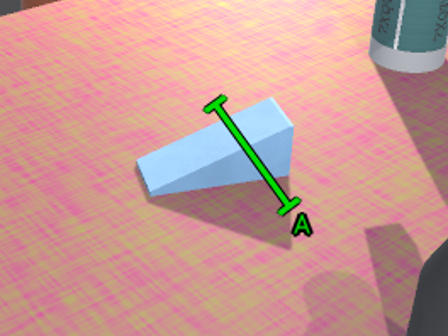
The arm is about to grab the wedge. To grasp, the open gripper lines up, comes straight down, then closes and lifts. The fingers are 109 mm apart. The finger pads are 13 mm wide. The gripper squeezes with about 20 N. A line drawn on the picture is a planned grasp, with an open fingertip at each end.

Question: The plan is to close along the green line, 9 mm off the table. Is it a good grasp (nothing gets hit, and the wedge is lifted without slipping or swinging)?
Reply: Yes.
